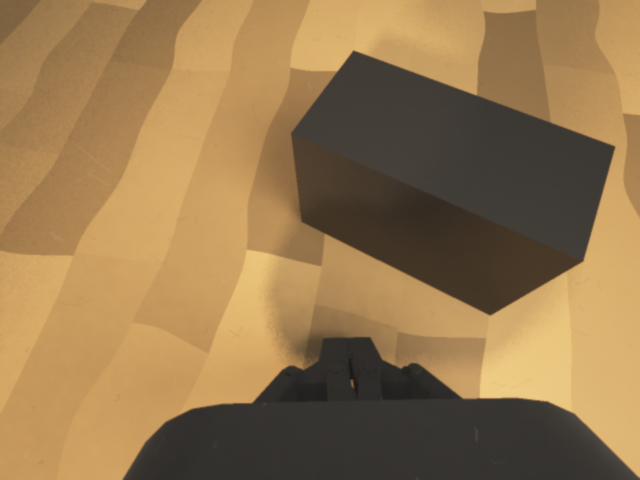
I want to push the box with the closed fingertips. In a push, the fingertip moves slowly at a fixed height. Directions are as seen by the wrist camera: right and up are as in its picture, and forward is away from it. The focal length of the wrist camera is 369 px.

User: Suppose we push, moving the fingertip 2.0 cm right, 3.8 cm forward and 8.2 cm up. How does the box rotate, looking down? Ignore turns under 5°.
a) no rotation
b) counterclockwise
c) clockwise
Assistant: c

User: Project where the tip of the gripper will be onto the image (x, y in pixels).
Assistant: (380, 168)

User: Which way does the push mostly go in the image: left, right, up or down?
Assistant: up

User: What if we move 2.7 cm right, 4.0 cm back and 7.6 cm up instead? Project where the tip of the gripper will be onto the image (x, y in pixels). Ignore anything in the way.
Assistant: (444, 141)
